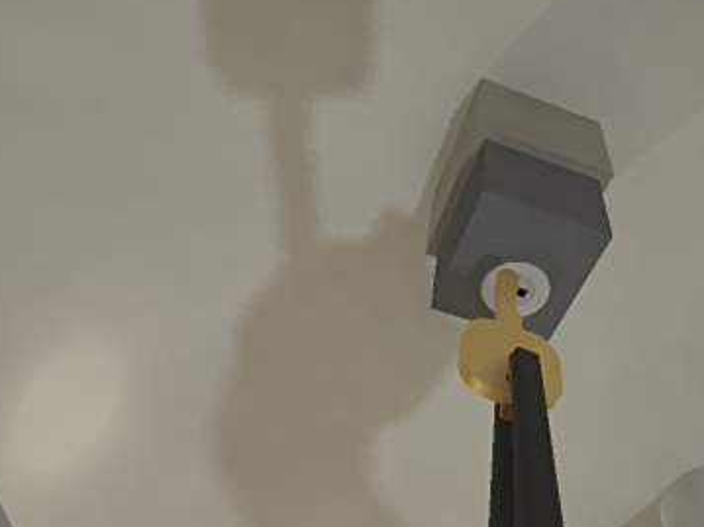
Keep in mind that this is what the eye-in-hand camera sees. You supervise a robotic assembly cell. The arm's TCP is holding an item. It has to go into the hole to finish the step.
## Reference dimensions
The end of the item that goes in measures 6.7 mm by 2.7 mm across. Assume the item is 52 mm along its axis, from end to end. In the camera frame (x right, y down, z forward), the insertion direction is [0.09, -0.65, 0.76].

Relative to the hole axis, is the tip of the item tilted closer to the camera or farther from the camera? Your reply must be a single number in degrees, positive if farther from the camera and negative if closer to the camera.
0
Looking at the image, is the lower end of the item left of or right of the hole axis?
left
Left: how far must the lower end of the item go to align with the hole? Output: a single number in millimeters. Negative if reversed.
-2.0
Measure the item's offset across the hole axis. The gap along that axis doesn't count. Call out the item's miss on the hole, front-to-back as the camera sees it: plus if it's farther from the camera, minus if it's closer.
-15.4 mm
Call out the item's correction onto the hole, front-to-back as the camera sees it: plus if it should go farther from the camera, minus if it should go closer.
+15.4 mm
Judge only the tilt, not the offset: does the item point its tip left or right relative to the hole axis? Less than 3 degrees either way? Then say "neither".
neither
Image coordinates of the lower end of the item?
[507, 272]
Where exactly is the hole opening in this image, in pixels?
[515, 290]
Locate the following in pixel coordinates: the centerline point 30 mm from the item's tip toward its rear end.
[509, 338]
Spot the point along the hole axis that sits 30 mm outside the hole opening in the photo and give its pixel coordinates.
[517, 352]
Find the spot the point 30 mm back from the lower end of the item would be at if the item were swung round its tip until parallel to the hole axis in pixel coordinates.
[509, 339]
